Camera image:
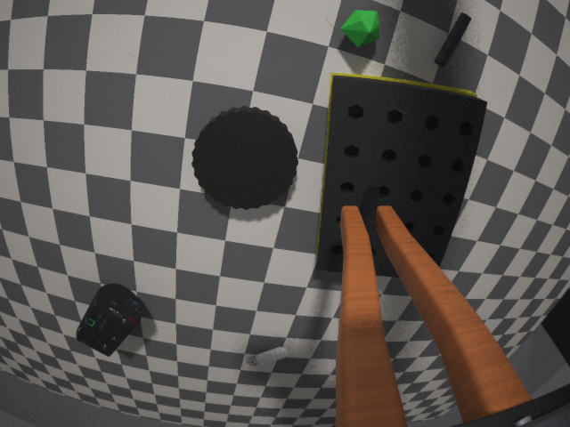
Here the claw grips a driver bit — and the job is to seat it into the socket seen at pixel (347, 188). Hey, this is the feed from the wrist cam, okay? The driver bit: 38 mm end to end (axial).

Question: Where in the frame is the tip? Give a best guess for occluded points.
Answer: (372, 191)
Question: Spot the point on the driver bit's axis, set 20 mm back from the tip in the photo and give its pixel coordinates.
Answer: (370, 208)
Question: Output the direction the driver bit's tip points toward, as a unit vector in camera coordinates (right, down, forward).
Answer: [0.31, -0.48, 0.82]
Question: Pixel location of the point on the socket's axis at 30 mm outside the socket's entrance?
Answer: (348, 216)
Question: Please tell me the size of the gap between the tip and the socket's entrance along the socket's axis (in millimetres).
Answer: 0.7
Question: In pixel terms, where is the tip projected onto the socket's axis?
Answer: (347, 189)
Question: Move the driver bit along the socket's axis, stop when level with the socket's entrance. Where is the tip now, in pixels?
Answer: (372, 191)
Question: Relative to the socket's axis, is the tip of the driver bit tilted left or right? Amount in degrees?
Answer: 9° right
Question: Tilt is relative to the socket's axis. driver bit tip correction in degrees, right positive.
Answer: -9
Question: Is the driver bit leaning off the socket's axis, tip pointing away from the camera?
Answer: Yes
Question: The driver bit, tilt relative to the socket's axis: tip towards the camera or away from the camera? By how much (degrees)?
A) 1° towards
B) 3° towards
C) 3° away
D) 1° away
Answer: C
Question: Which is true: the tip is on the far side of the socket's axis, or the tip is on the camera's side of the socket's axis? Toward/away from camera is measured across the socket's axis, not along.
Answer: Far side
